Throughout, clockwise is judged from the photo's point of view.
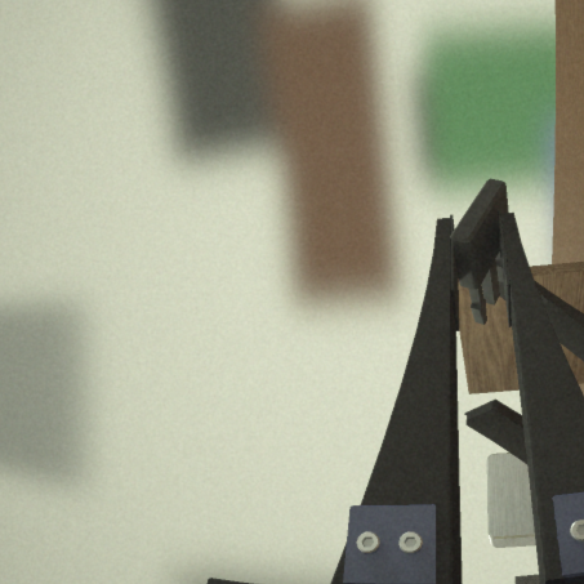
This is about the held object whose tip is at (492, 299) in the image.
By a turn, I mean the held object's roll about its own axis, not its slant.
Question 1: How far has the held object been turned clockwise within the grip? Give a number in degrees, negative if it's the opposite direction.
+27
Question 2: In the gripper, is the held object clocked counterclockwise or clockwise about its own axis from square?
Clockwise
